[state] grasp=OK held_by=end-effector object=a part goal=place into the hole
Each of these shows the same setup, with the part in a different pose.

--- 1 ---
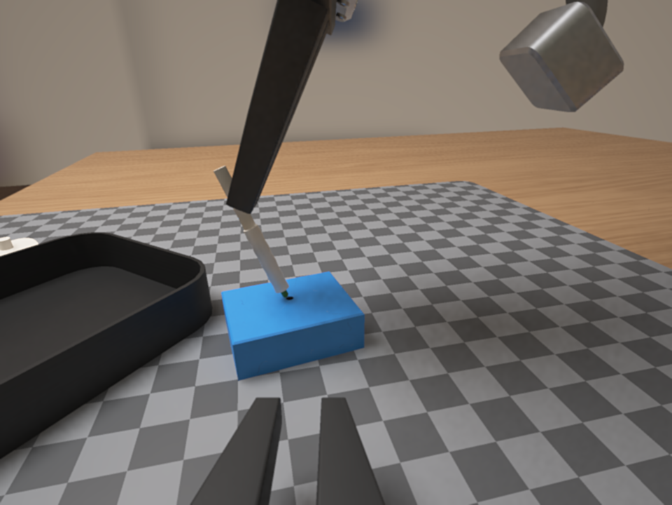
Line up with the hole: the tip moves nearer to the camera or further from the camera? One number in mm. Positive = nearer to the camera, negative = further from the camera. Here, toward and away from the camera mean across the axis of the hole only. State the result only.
-1.2
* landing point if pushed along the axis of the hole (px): (286, 299)

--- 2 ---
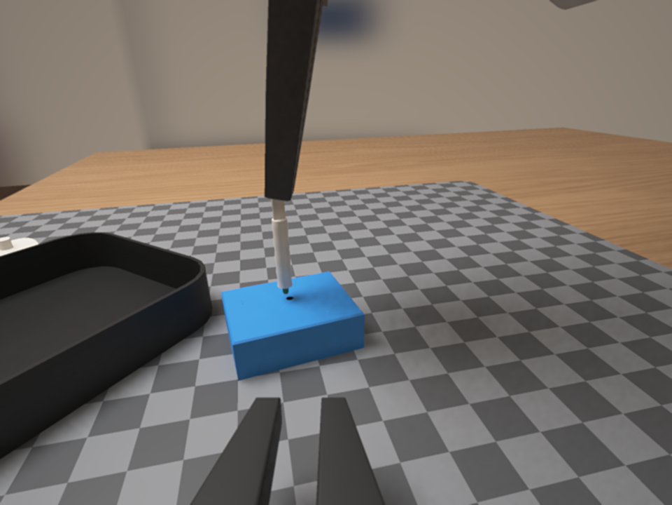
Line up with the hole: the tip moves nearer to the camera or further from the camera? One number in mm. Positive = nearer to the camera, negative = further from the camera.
-0.2
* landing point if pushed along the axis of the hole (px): (286, 298)

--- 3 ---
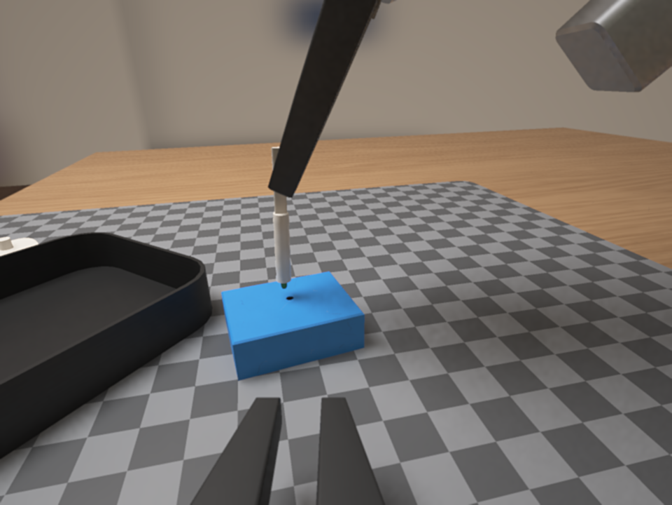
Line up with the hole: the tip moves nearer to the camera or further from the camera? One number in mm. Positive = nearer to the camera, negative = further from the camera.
+1.2
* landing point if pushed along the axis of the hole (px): (285, 297)

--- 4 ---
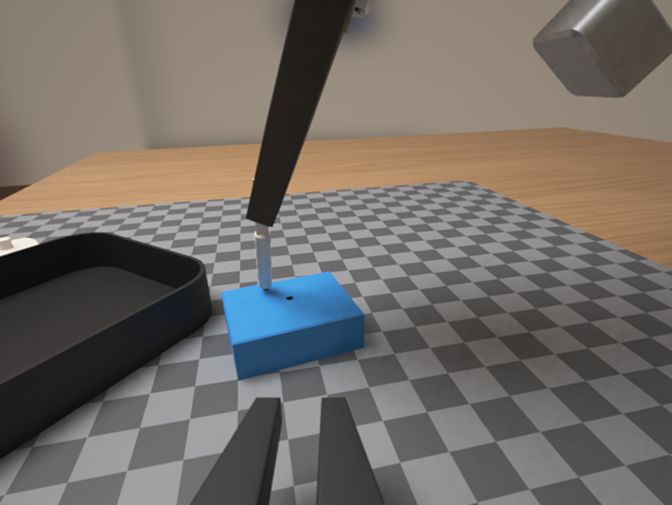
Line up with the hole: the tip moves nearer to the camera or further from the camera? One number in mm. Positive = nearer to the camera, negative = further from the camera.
+12.4
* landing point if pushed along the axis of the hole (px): (265, 289)

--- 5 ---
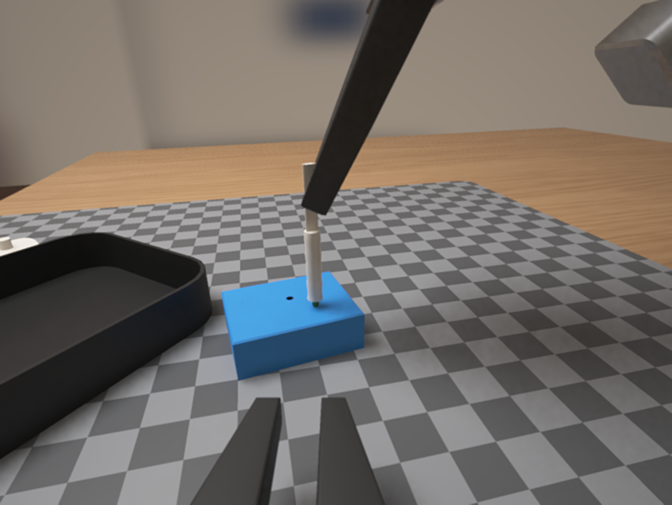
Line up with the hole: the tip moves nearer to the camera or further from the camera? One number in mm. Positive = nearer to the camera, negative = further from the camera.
-10.7
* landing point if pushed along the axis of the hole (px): (315, 306)

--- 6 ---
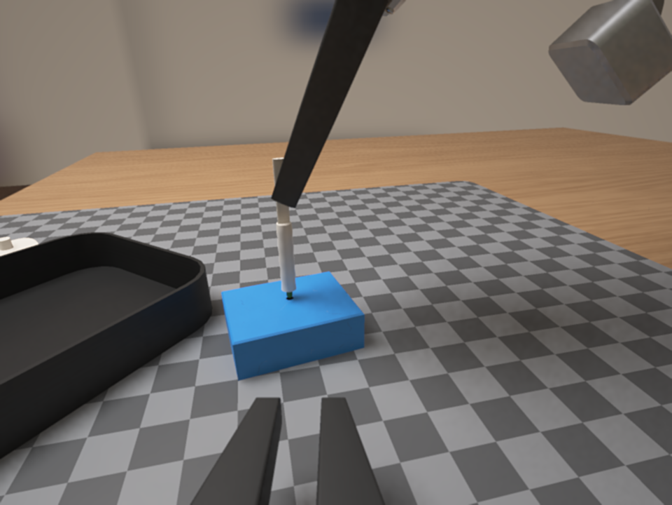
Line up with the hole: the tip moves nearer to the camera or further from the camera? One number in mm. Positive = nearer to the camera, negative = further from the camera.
0.0
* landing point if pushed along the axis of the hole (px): (289, 298)

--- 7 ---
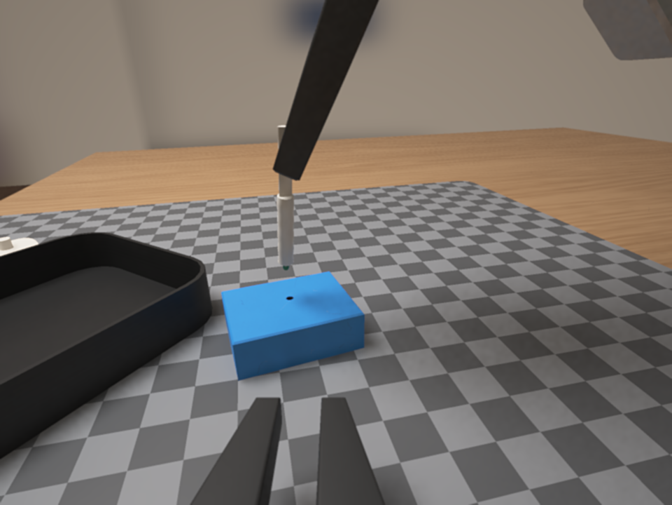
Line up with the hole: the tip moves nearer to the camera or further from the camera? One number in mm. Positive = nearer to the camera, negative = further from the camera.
-1.0
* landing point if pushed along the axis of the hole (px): (288, 299)

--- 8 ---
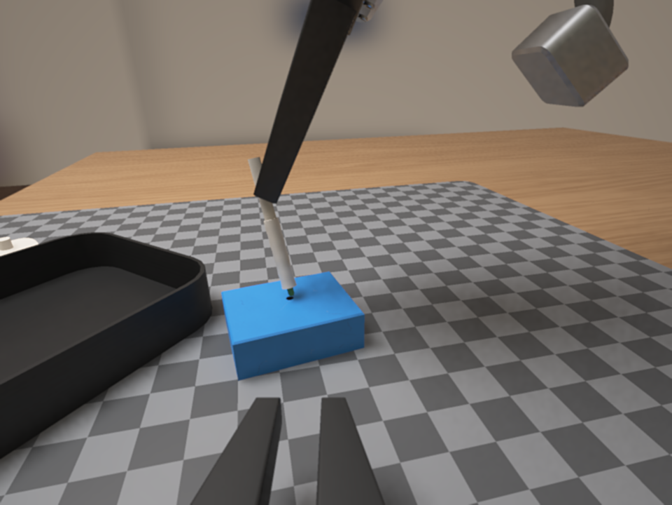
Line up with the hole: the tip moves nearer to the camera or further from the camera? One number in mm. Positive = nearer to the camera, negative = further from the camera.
-1.1
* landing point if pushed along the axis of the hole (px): (292, 298)
